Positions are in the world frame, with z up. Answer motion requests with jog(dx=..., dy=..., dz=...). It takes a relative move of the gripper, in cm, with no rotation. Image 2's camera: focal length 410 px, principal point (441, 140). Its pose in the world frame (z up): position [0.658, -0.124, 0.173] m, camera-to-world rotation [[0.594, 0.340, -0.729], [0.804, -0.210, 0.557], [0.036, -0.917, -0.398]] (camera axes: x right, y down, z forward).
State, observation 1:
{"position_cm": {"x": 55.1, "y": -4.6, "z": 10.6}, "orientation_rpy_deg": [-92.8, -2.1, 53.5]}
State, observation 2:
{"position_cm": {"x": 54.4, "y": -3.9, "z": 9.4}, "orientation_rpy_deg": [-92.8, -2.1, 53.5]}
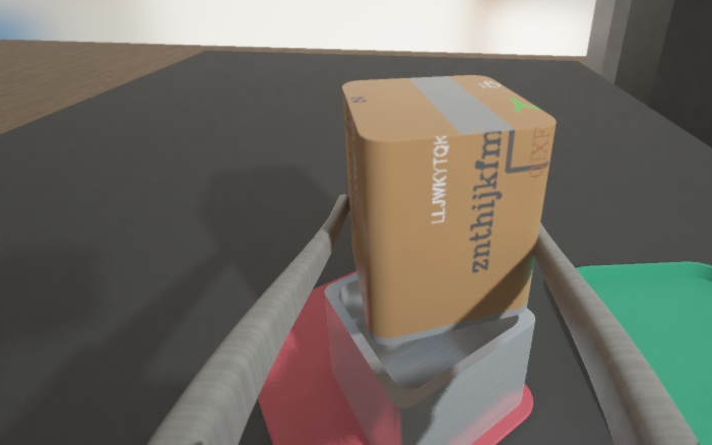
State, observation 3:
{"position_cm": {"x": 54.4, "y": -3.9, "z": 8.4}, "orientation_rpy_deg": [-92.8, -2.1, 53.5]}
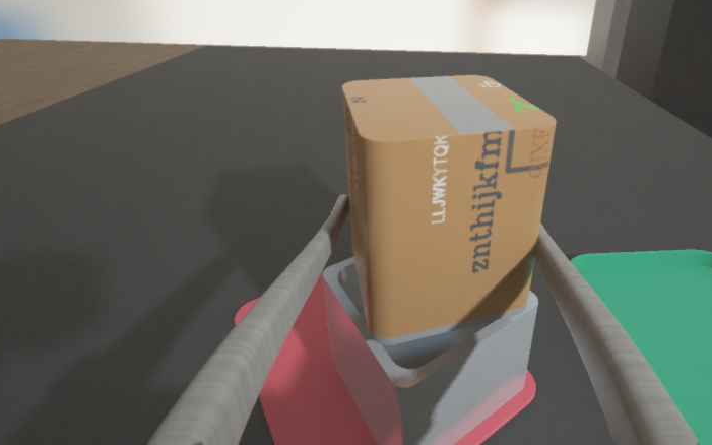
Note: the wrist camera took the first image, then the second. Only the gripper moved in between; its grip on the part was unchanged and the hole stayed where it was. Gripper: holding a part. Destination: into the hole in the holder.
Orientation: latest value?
[-92.8, -2.1, 53.5]
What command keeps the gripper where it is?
jog(dx=0.0, dy=0.0, dz=0.0)
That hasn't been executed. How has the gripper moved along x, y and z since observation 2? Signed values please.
{"x": 0.0, "y": 0.0, "z": -1.0}
